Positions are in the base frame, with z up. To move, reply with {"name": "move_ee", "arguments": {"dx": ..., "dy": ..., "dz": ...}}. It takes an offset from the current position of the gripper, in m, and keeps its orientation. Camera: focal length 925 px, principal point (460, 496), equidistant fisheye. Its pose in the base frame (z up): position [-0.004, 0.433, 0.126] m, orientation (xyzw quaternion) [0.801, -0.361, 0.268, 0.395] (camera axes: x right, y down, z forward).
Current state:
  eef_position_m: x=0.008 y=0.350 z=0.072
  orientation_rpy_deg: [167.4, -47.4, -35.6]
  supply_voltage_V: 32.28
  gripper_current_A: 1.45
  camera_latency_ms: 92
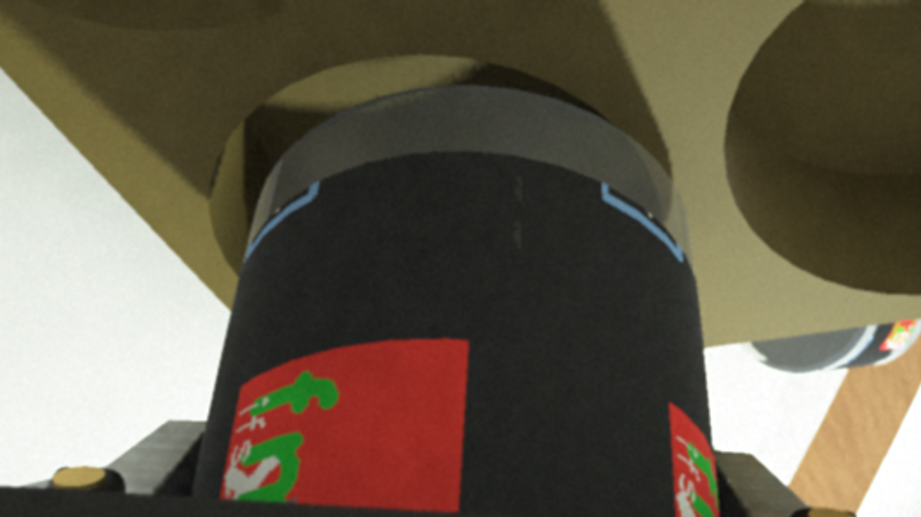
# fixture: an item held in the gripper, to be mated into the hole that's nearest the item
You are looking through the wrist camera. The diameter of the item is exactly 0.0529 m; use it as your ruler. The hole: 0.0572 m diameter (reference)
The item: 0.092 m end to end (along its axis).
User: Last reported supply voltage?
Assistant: 32.28 V
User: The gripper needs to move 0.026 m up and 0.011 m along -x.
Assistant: {"name": "move_ee", "arguments": {"dx": -0.011, "dy": 0.000, "dz": 0.026}}
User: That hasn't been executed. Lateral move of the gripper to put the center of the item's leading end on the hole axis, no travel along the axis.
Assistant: {"name": "move_ee", "arguments": {"dx": -0.003, "dy": 0.000, "dz": -0.004}}
